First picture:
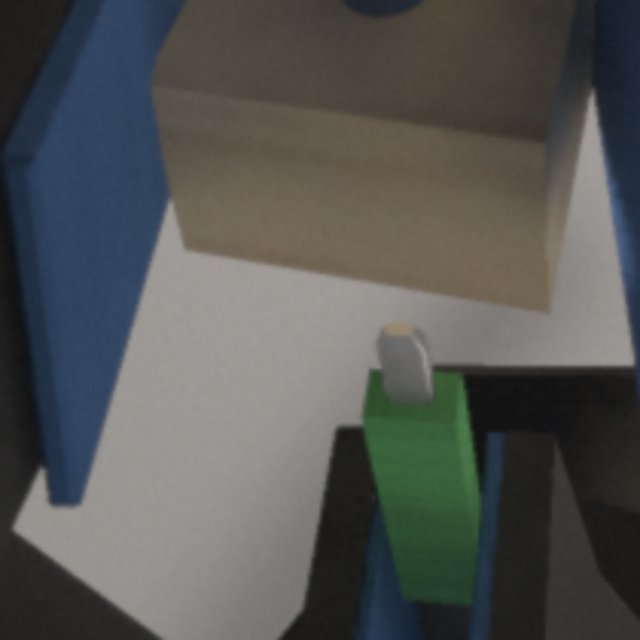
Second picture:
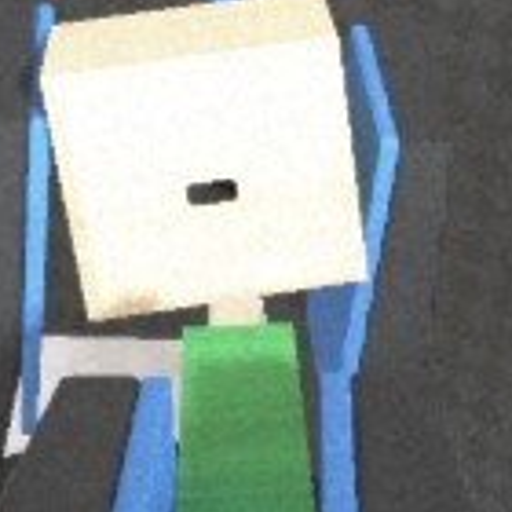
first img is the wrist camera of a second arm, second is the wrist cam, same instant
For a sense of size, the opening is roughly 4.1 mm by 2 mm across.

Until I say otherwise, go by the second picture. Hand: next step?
Tilt the held piece's rear end 2 degrees further from the camera, pivoting on its tip. Turn it 6 degrees anticlockwise, as seen from its rear end. Move the held piece 1.1 mm to the left and 2.1 mm nearer to the camera. Then push it straight in.
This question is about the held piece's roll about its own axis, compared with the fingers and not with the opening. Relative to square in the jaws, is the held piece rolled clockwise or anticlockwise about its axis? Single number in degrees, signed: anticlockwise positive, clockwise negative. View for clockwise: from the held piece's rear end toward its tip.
0
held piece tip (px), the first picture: [399, 329]
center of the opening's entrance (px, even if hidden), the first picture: [404, 162]
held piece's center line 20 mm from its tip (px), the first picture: [426, 470]
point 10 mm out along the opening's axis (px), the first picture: [414, 256]
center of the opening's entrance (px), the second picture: [211, 192]
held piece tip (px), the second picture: [236, 299]
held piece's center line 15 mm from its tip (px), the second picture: [240, 393]
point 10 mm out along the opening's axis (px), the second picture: [215, 242]
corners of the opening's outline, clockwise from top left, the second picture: [183, 184], [236, 176], [240, 200], [187, 208]
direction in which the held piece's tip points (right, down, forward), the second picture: [-0.09, -0.36, 0.93]
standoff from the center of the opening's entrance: 15.5 mm
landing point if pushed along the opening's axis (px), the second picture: [228, 216]
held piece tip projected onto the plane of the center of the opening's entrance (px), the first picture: [381, 186]
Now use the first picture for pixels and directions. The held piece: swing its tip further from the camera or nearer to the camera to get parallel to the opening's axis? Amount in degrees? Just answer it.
further, 2 degrees
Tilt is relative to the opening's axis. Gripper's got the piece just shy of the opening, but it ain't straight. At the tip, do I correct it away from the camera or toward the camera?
Away
